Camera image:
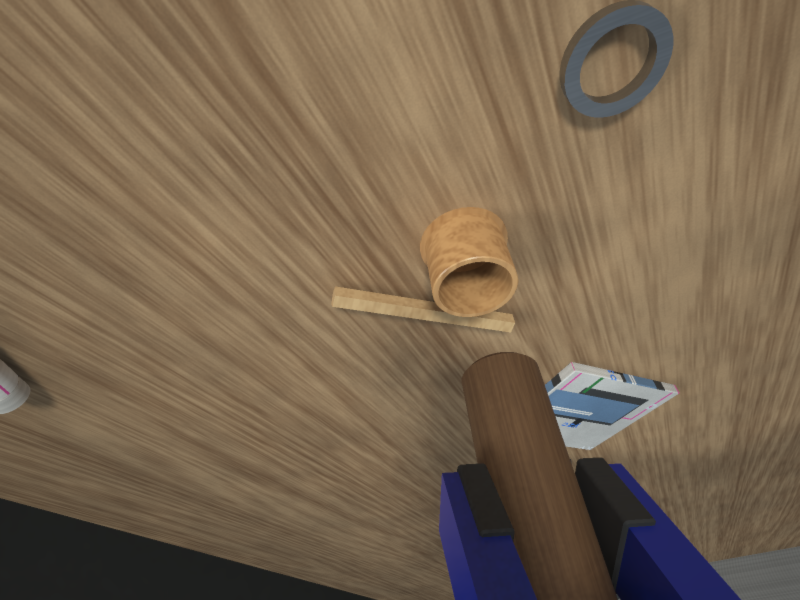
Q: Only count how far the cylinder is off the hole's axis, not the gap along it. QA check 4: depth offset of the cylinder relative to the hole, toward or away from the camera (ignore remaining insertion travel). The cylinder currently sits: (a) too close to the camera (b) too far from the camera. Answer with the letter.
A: a
